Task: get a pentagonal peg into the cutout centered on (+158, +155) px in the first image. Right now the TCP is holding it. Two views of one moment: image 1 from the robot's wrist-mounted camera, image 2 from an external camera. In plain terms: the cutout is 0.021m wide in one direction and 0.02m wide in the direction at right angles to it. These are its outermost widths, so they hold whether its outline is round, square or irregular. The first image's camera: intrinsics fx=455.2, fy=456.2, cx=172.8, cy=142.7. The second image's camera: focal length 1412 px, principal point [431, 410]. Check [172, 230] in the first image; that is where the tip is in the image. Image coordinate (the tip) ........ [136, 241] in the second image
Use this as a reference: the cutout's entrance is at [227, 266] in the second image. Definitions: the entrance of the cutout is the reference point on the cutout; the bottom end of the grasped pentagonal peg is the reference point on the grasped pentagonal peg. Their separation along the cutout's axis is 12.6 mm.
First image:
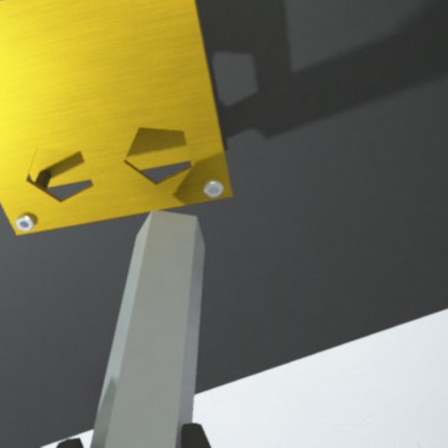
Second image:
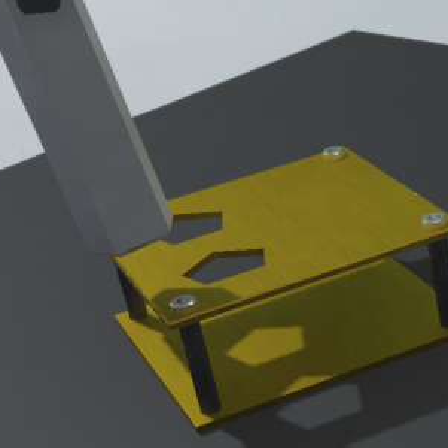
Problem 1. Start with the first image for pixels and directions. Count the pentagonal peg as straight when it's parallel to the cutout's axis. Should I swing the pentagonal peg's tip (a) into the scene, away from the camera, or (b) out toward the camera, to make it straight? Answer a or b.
a
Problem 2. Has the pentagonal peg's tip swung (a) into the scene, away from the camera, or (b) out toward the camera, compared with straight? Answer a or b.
b
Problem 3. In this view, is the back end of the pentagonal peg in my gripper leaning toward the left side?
Yes
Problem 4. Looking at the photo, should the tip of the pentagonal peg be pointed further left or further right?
It should be pointed further left.
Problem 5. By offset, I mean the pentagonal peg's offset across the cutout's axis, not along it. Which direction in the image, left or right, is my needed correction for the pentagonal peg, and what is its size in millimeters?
Left, 4.3 mm
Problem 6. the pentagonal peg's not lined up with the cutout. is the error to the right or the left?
to the right
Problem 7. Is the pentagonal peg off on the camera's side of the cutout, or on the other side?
the other side
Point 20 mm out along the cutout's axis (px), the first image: [157, 194]
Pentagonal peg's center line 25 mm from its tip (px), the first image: [161, 305]
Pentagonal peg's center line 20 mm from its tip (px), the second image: [101, 158]
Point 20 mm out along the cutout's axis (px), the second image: [208, 186]
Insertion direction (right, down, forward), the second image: [0.15, 0.85, 0.50]
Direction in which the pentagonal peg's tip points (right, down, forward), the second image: [0.30, 0.86, 0.41]
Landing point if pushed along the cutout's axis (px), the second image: [150, 291]
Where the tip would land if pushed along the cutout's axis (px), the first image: [172, 204]
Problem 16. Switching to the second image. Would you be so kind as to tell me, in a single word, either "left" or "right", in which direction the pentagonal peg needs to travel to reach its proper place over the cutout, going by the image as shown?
right
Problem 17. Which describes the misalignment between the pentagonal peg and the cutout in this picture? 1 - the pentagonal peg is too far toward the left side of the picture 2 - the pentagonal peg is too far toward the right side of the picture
1
